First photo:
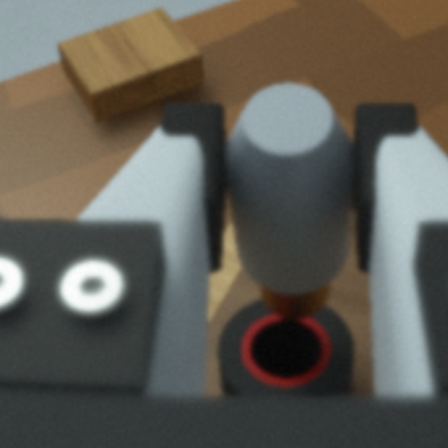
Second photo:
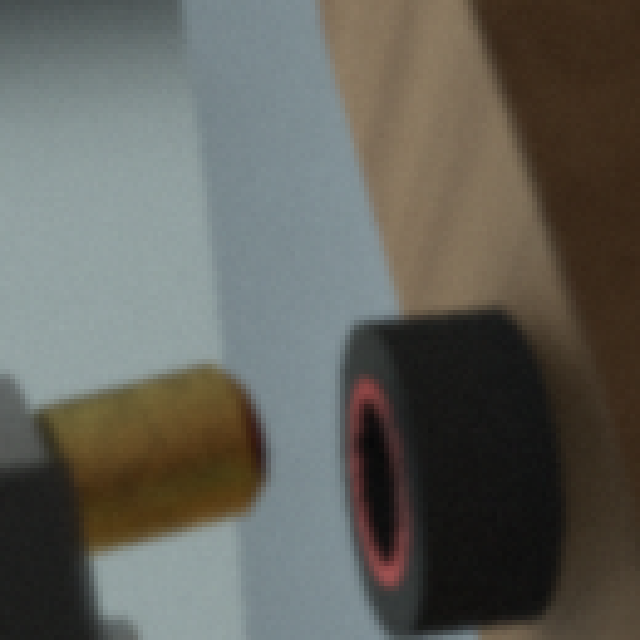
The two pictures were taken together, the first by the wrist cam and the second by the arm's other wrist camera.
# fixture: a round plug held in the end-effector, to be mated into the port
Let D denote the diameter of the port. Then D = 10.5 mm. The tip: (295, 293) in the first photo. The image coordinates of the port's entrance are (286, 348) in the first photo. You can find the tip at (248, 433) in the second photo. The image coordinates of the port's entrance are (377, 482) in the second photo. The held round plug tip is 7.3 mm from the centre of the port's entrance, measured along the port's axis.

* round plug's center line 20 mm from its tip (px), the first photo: (292, 218)
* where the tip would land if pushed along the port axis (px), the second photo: (361, 419)

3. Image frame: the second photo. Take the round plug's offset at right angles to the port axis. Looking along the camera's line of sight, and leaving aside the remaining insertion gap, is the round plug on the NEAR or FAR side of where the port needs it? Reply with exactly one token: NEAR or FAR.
FAR
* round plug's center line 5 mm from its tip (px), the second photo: (174, 453)

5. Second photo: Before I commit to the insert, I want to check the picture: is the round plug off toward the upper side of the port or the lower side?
It's off toward the upper side in the picture.
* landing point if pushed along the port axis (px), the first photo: (295, 323)

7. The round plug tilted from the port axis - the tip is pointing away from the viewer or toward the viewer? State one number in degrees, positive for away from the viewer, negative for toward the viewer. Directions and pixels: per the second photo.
6

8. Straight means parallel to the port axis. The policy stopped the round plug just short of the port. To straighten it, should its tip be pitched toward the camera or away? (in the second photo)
Its tip should be pitched toward the camera.

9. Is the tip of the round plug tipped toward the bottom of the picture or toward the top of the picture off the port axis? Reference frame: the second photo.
up

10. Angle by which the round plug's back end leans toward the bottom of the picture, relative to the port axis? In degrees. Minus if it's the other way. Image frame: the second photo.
8

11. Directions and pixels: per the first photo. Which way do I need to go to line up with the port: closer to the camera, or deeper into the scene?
Closer to the camera.

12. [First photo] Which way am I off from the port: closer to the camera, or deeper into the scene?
Deeper into the scene.
